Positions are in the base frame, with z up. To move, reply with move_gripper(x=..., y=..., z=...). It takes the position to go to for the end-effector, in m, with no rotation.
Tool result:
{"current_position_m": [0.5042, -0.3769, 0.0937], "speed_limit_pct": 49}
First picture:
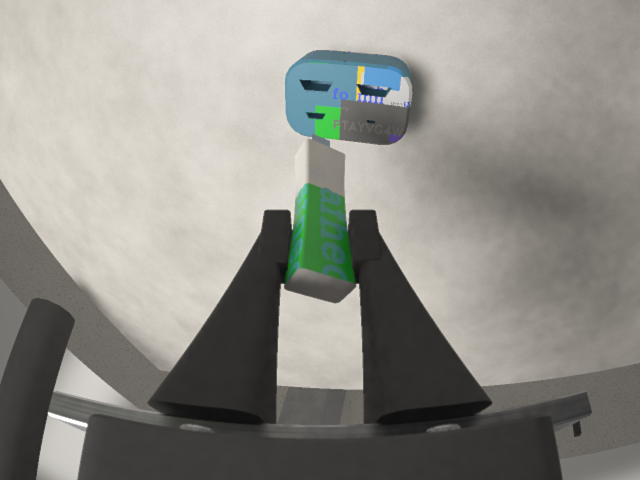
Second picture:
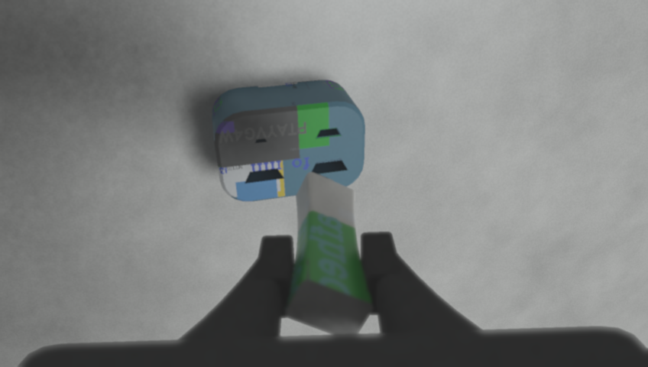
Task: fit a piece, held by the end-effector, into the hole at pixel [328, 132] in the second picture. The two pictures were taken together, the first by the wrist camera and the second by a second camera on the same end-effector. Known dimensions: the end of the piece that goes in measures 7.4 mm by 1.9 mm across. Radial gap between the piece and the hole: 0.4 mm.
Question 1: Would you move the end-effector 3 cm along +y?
move_gripper(x=0.5042, y=-0.3469, z=0.0937)
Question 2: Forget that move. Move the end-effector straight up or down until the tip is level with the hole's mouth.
move_gripper(x=0.5042, y=-0.3769, z=0.0657)
